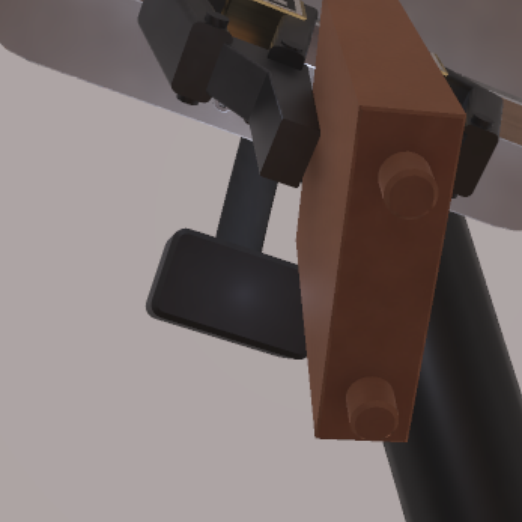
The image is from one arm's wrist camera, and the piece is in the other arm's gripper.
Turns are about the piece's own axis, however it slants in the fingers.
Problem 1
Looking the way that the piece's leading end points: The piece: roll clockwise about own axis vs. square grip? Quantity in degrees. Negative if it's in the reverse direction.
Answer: 16
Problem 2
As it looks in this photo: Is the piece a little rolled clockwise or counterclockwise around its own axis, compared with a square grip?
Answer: Counterclockwise
